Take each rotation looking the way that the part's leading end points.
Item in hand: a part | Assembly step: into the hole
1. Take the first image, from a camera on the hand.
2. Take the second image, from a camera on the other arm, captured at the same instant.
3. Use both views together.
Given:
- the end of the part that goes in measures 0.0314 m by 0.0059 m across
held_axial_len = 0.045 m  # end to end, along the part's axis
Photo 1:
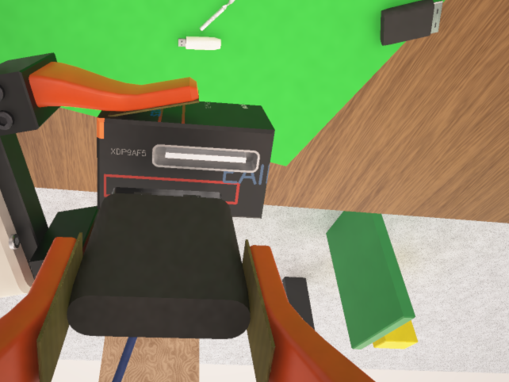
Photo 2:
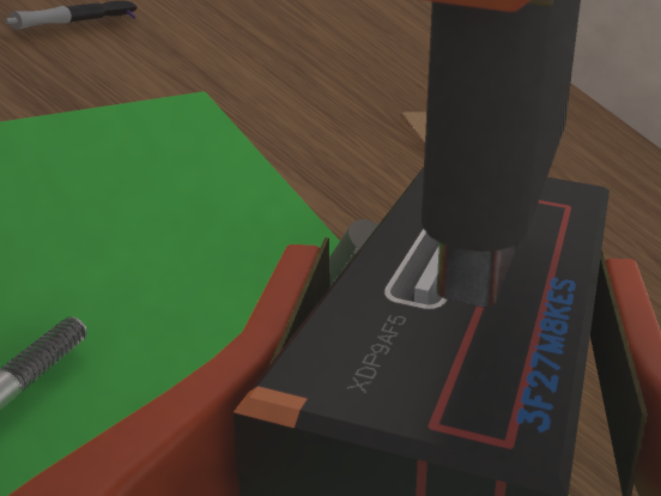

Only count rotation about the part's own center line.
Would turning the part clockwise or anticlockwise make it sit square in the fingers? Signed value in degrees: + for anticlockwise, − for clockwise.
0
